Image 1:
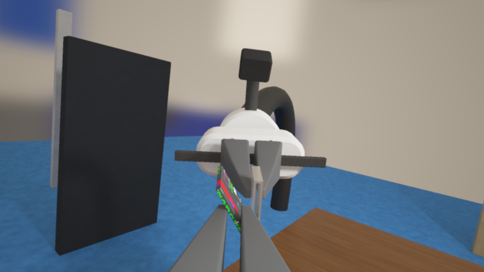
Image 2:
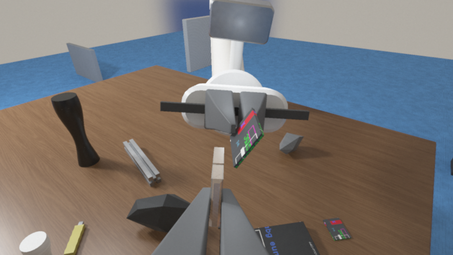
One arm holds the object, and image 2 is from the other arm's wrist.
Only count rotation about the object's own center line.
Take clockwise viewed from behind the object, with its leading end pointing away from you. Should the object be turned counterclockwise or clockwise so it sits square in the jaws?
clockwise

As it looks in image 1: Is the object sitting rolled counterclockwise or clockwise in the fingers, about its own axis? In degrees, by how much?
30° counterclockwise

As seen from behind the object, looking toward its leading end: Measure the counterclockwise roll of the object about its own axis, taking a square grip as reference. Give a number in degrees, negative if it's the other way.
30
